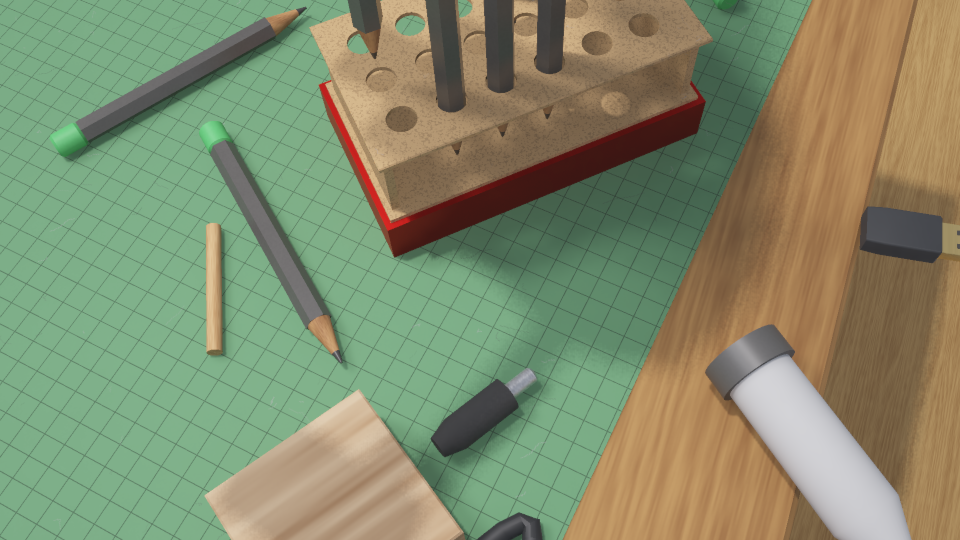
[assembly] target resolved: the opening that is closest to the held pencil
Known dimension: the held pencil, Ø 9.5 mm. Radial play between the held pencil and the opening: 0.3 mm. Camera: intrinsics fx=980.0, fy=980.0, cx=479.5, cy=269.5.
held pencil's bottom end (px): [374, 58]
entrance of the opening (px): [381, 79]
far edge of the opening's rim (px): [378, 67]
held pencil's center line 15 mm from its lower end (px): [368, 25]
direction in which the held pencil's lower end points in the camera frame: [0.02, 0.45, 0.89]
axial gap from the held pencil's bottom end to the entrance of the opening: 11.1 mm
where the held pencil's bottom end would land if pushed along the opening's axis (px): [379, 80]
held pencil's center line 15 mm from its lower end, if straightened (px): [368, 25]
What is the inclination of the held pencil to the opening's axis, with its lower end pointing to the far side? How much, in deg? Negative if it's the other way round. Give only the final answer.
0
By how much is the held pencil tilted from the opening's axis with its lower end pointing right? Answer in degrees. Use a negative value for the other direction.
-1
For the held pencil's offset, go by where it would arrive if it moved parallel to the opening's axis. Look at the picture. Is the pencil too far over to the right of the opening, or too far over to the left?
left
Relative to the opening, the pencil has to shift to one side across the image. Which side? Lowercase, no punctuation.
right
